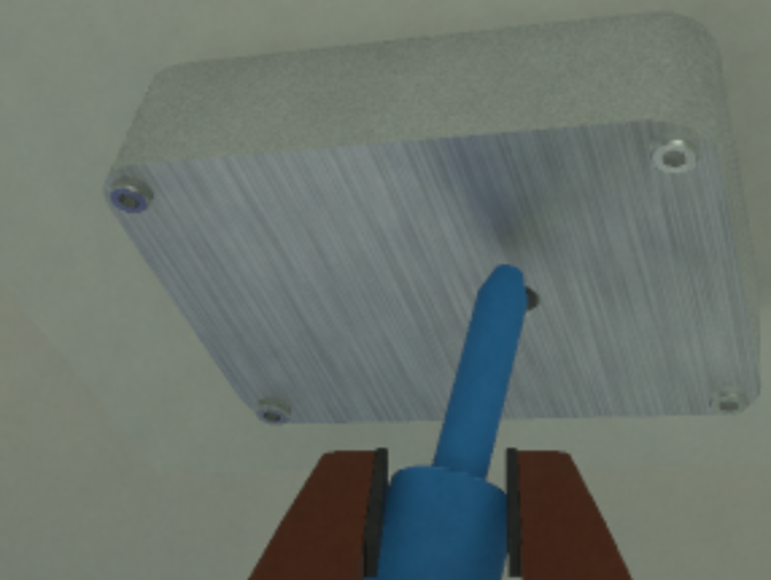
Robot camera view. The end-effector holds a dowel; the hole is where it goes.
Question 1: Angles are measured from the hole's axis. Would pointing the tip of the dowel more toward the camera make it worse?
Yes
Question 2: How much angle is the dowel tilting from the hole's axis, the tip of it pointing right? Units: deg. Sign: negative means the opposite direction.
5
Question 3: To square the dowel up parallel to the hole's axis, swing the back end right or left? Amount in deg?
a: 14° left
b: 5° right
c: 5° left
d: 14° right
b
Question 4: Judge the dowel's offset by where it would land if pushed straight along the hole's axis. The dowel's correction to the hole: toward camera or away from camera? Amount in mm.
Away from camera, 11.0 mm.
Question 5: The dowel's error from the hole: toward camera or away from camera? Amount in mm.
Toward camera, 11.0 mm.
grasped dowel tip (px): (509, 272)
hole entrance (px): (513, 300)
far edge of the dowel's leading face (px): (508, 279)
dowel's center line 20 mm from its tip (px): (477, 399)
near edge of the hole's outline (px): (515, 285)
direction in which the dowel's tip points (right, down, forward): [0.23, -0.78, 0.59]
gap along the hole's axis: 3.3 mm
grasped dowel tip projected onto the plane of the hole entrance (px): (511, 254)
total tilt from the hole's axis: 10°
